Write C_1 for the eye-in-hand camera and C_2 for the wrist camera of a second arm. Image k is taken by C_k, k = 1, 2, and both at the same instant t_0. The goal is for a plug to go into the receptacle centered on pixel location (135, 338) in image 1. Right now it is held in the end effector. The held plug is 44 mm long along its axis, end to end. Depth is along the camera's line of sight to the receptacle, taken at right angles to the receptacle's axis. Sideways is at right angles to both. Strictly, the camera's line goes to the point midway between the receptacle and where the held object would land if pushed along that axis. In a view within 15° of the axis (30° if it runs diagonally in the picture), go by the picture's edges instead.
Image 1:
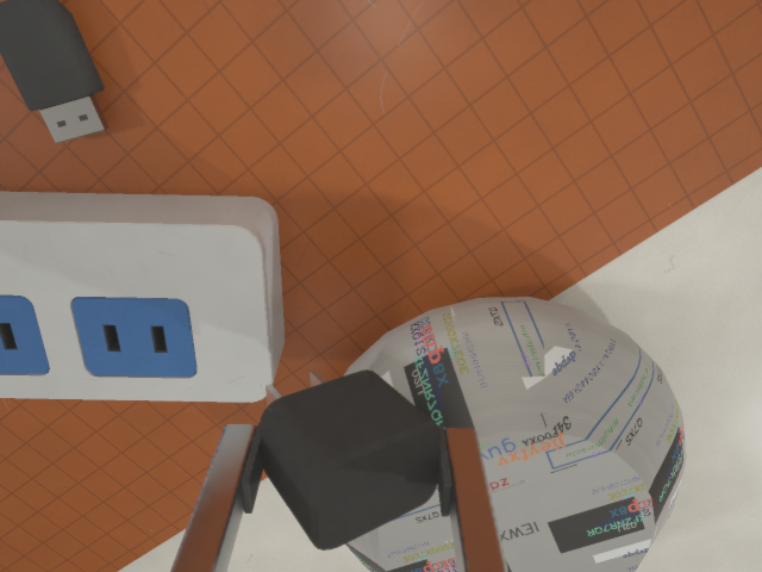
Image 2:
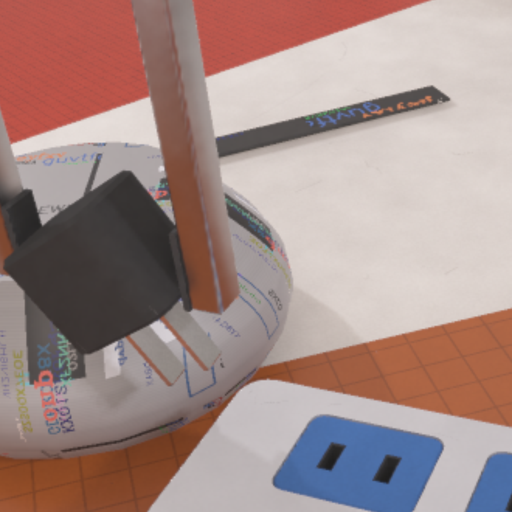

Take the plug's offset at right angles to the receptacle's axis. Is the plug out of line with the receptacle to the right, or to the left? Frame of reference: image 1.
right
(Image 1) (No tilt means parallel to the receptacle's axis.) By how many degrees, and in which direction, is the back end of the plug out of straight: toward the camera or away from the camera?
18°, toward the camera
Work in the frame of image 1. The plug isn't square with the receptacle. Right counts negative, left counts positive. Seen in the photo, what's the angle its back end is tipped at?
-28°
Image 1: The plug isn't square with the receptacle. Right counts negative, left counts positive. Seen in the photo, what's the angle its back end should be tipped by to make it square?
28°
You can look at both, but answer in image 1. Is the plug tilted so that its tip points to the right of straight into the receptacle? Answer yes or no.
no
